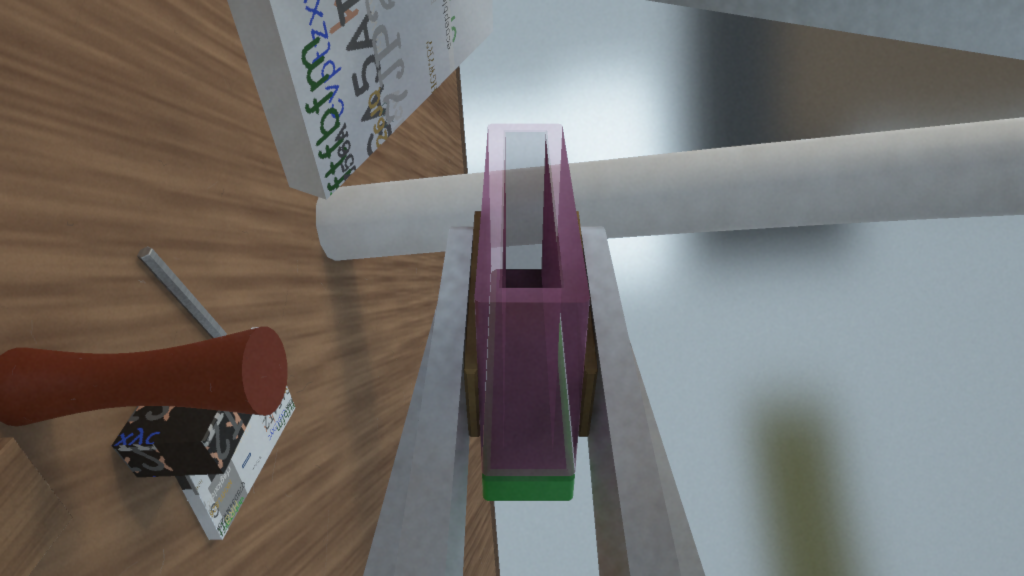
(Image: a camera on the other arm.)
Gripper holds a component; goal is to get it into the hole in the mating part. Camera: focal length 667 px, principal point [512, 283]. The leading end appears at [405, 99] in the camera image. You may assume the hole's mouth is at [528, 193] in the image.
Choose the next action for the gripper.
Swing the component's rear end 13 deg to the far side, pivoting on its leading end. Twist it 26 deg counterclockwise, as seen from its rear end. Shift the component 17.6 mm right and 7.3 mm to the near side. Then push it straight in.
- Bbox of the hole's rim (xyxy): [501, 130, 561, 286]
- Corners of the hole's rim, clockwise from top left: [505, 130], [545, 130], [561, 286], [501, 286]
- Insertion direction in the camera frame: [0.00, 0.81, 0.58]
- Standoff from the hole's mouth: 12.1 mm
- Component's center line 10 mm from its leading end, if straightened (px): [398, 29]
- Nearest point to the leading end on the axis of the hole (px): [529, 115]
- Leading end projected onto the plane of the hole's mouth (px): [412, 175]
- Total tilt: 13 deg
